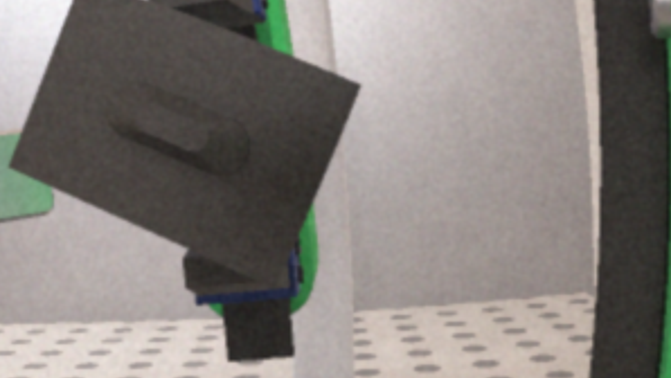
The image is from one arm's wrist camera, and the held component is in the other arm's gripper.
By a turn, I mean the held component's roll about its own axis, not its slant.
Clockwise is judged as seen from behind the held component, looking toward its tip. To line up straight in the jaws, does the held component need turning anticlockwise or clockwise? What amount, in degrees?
30° clockwise
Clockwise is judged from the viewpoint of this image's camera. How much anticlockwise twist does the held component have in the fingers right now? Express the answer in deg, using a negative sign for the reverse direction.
-30
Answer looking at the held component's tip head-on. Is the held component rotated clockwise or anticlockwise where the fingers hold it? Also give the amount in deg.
30° clockwise
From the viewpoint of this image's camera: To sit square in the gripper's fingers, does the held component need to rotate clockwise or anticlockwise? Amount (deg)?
30° anticlockwise
